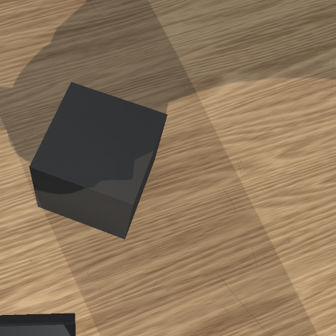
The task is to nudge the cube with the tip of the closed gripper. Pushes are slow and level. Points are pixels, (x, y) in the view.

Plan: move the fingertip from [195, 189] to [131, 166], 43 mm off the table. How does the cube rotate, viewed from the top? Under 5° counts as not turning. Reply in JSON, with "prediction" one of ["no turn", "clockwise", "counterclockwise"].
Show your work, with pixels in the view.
In the view, it goes mostly left.
The center of mass is at [98, 163]. Projected to the push's height, it's at [99, 155].
The push's line passes through the center of mass.
Pushing left, through the center of mass, slides it with almost no turn.
Answer: {"prediction": "no turn"}
